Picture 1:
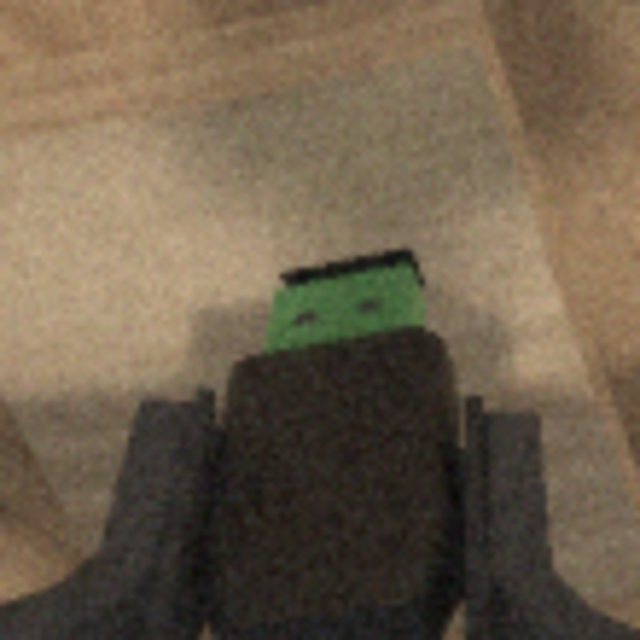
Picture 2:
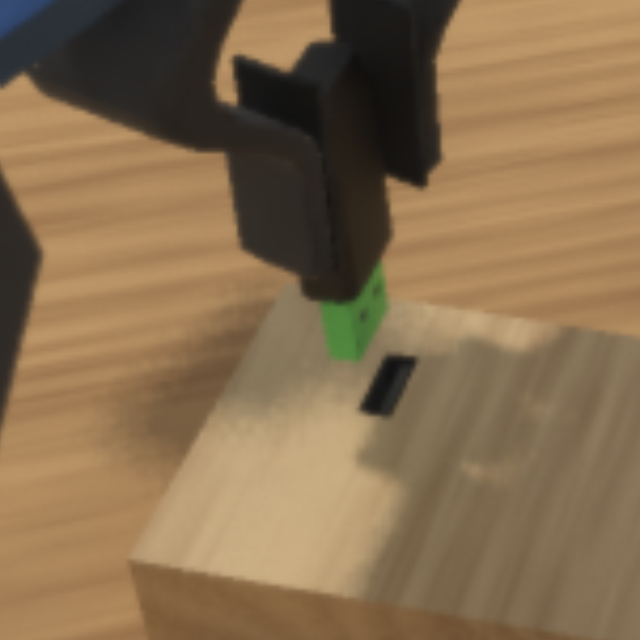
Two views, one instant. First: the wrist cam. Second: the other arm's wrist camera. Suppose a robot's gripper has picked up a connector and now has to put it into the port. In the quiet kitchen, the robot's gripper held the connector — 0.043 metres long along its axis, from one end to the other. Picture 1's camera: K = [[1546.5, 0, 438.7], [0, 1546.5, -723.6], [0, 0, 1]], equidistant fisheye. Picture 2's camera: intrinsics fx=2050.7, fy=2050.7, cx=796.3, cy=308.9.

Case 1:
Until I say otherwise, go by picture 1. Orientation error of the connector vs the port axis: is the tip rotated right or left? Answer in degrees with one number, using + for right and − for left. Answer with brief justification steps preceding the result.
Tip at (348, 295)
30 mm back along its center line: (332, 520)
If it were straight, that would be at (329, 530)
The difference has a component of 2.7 px right
At about 14.77 px/mm, that's 2.7 / 14.77 = 0.2 mm
Its tail end leans asin(0.2 / 30) = 0° that way
Answer: 0
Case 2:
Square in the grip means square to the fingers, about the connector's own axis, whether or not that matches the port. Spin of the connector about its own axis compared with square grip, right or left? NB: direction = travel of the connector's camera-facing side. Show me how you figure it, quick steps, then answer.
Across its tip, its midline runs from (280, 308) to (417, 281)
Square in the fingers, that would run from (277, 294) to (419, 296)
So it's rolled about 15° left
Answer: left
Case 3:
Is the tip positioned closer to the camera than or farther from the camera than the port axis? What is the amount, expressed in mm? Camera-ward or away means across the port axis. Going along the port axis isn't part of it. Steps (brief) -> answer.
Picture 1: tip at (348, 295), port at (352, 280)
Picture 2: tip at (359, 333), port at (388, 384)
Let g be the gap along the axis, d the offset away from picture 1's camera, and s the offset to the right in picture 1
s ≈ -0.2 mm
In picture 1 it looks 1.5 mm out along the axis: 0.59 g + 0.81 d = 1.5
In picture 2 it looks 7.5 mm out along the axis: 0.73 g - 0.47 d + 0.49 s = 7.5
Solving: g = 7.9 mm, d = -3.9 mm
Answer: closer, 3.9 mm
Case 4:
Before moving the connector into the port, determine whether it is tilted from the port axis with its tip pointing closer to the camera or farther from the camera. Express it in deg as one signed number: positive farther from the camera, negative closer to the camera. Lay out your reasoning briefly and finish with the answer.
Tip at (348, 295)
30 mm back along its center line: (332, 520)
If it were straight, that would be at (329, 530)
The difference has a component of 10.3 px closer to the camera
At about 9.34 px/mm, that's 10.3 / 9.34 = 1.1 mm
Its tail end leans asin(1.1 / 30) = 2° that way, so its tip points farther from the camera
Answer: 2
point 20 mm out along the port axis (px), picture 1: (341, 415)
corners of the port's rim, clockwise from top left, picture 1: (278, 272), (411, 245), (426, 286), (294, 312)
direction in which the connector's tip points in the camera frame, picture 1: [-0.02, 0.06, 1.00]
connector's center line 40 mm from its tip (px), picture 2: (319, 90)
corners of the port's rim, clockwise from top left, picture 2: (386, 352), (419, 357), (391, 418), (356, 412)
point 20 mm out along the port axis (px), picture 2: (374, 275)
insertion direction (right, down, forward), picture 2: [-0.04, 0.75, 0.66]
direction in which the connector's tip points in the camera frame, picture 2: [-0.01, 0.77, 0.64]
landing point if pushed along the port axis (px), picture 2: (365, 375)
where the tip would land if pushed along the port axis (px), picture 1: (352, 246)
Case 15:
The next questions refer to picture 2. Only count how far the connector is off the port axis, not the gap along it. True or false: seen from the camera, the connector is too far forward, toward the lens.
False
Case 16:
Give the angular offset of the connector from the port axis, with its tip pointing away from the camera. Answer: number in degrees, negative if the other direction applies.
-2
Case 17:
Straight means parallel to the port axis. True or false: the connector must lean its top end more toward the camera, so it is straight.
True
